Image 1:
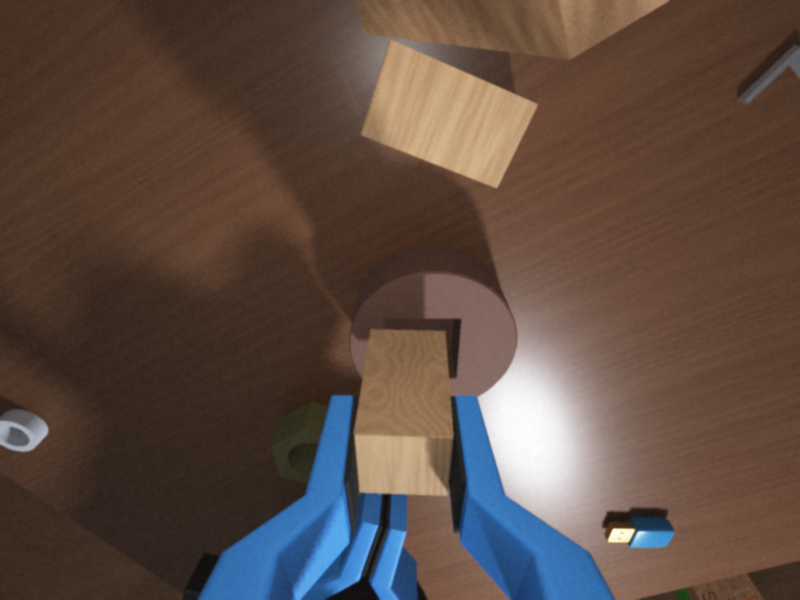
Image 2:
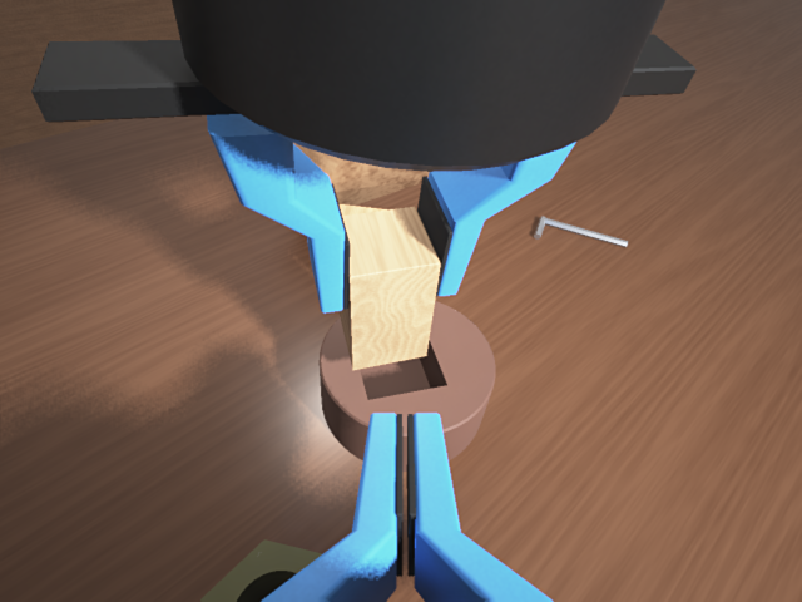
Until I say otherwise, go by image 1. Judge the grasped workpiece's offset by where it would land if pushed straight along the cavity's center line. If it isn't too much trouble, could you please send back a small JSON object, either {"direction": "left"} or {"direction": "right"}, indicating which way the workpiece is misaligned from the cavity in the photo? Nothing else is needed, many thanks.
{"direction": "left"}
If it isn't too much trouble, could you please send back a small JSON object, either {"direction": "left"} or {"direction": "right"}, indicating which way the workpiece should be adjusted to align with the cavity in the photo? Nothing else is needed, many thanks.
{"direction": "right"}
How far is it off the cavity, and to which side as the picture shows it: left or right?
5 mm to the left
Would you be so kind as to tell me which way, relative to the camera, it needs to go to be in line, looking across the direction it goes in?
Away from the camera
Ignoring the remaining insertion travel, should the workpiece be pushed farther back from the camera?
Yes.
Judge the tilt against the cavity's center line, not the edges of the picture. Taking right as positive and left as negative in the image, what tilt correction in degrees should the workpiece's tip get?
-2.6°
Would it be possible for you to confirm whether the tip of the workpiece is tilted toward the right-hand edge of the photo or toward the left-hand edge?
It is tilted toward the right-hand edge.
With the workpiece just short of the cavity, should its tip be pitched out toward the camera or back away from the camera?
Back away from the camera
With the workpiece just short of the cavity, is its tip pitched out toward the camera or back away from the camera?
Out toward the camera
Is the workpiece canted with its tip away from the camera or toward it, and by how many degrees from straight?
Tip toward the camera, 3.1°
